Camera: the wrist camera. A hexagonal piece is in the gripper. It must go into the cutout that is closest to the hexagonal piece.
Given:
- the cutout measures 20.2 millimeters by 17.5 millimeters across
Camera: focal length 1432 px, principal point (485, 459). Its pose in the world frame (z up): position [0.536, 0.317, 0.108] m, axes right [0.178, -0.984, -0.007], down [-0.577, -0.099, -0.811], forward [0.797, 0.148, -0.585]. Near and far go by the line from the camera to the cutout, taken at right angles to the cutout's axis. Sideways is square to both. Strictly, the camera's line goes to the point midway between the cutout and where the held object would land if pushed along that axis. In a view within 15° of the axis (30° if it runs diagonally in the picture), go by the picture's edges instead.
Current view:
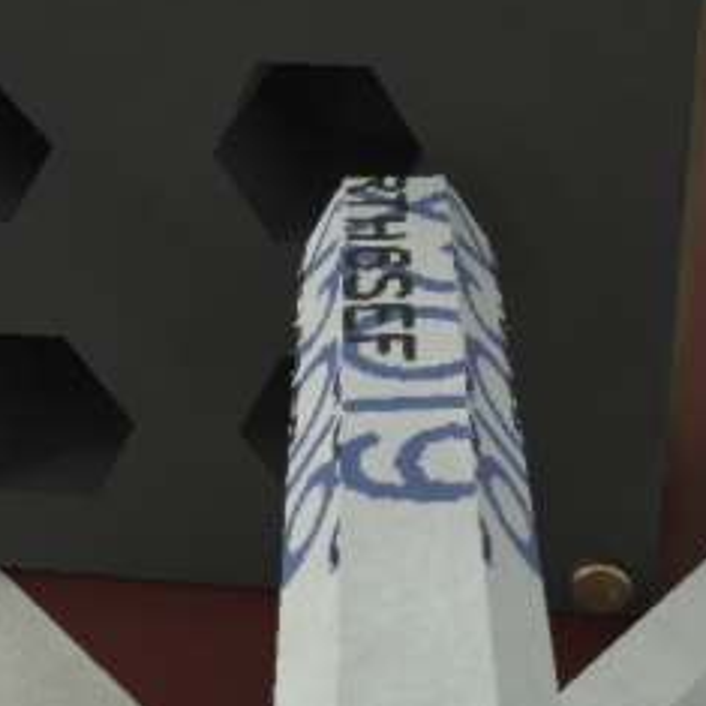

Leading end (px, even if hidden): (397, 250)
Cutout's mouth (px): (320, 158)
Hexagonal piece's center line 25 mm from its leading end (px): (404, 420)
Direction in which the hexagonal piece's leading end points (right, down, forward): [-0.07, -0.63, 0.77]
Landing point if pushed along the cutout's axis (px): (405, 229)
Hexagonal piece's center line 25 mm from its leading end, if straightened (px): (340, 404)
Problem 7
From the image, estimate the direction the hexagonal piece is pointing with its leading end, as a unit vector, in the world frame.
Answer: [0.97, 0.25, 0.06]
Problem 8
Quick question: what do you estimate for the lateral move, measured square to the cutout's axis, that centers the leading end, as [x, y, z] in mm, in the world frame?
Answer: [-0.4, 7.4, 6.7]
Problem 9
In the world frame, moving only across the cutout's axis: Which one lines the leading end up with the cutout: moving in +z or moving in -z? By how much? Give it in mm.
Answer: 7 mm +z
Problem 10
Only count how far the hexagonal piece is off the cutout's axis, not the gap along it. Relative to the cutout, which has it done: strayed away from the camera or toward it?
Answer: away
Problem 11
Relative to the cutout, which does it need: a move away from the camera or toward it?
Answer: toward
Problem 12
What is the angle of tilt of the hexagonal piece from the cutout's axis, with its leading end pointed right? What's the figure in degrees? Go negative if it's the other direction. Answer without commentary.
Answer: -12
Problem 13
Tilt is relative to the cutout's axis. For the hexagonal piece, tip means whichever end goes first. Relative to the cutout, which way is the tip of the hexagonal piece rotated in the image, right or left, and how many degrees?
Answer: Left, 12 degrees
